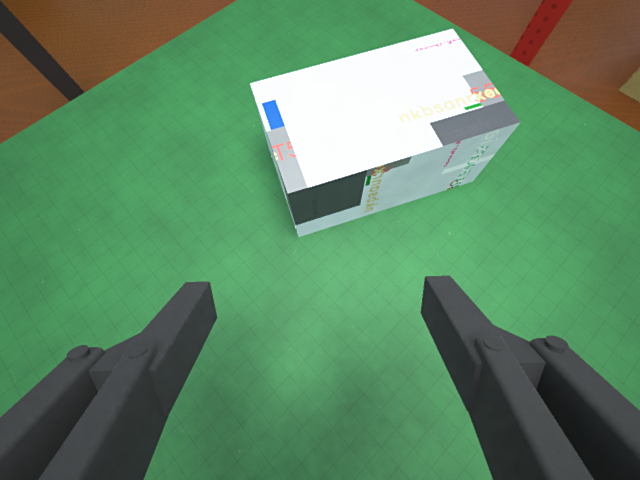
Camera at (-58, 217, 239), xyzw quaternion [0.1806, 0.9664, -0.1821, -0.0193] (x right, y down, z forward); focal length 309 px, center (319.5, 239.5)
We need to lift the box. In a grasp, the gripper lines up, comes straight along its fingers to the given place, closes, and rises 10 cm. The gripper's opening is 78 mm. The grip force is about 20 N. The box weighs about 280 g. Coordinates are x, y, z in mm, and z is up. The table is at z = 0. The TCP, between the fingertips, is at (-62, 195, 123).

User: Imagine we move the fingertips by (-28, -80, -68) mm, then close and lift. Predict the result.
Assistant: It slips out as the fingers close.

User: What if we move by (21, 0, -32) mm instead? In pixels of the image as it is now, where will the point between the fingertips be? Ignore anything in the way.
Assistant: (277, 327)

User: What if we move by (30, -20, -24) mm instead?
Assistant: (242, 291)

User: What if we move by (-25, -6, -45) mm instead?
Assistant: (361, 285)

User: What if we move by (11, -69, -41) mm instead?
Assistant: (259, 205)

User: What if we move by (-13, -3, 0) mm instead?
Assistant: (346, 277)

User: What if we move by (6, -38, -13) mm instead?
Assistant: (275, 230)

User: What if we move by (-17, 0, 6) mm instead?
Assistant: (360, 278)

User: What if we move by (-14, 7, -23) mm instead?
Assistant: (355, 312)
